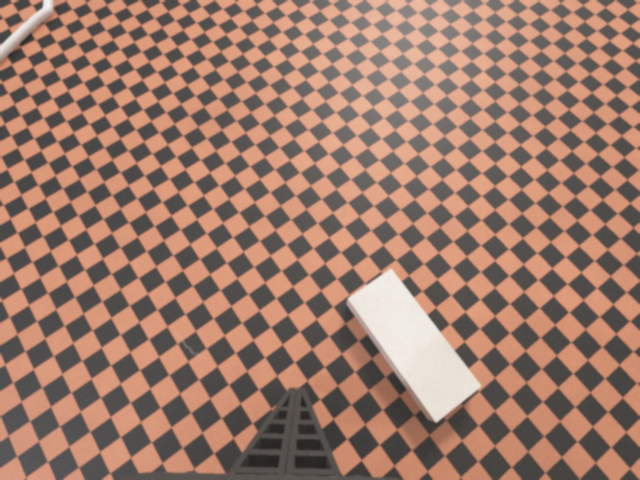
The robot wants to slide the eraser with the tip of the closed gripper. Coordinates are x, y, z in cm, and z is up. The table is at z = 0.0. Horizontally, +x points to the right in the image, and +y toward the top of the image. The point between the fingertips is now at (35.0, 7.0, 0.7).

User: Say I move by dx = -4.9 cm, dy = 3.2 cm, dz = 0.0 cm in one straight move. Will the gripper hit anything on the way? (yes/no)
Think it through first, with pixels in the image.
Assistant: Path of the gripper's tip: (297, 392) to (175, 304)
Height above the table: 0.7 cm to 0.7 cm
Nothing is in the way.
Answer: no
